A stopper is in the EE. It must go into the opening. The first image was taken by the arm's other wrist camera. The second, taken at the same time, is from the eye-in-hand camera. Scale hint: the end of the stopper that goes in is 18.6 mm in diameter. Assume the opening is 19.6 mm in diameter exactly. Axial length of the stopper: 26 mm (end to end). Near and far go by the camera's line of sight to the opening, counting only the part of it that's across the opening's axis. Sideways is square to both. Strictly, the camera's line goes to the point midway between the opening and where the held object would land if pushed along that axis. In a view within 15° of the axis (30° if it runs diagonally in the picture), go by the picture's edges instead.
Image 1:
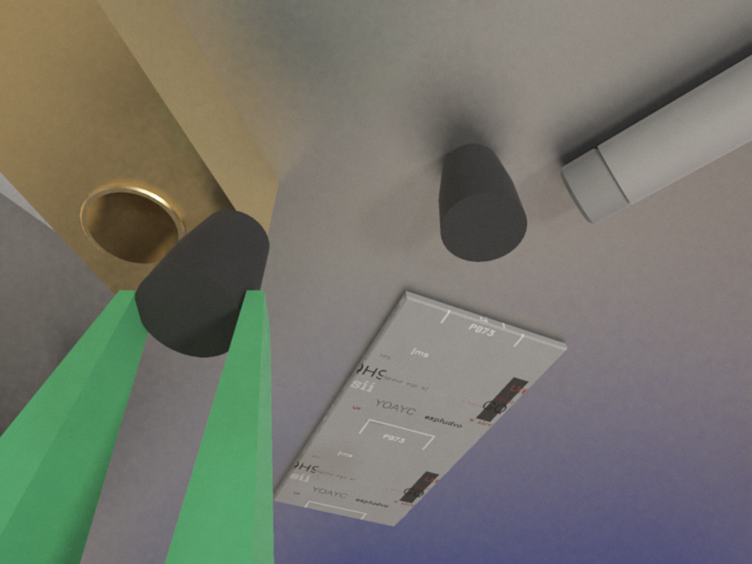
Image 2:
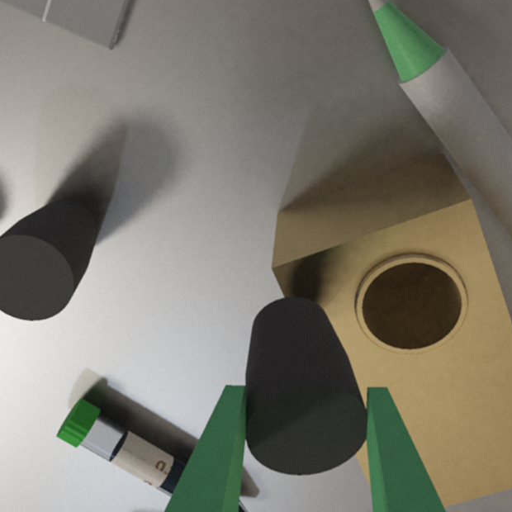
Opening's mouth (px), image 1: [132, 229]
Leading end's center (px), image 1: [235, 240]
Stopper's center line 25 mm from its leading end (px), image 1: [190, 313]
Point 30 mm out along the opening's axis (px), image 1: [84, 329]
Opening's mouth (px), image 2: [411, 307]
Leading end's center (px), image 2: [290, 328]
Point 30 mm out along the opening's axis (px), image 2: [438, 404]
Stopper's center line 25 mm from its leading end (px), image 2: [307, 428]
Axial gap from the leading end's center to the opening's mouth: 6 mm
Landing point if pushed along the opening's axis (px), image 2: [291, 312]
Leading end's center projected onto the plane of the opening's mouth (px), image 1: [239, 224]
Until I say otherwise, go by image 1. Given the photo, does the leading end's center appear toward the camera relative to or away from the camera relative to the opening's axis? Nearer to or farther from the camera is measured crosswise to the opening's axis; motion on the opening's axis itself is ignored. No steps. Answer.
Toward
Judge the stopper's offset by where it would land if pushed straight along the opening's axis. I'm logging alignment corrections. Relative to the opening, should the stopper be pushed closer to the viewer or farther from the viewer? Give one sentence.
It should be pushed farther from the viewer.
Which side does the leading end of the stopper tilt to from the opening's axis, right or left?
Right
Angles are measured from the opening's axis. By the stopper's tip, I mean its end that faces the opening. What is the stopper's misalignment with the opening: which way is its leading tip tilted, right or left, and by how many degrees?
Right, 9.9 degrees
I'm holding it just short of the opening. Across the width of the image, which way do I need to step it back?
To the left.
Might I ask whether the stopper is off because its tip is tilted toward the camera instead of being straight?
No
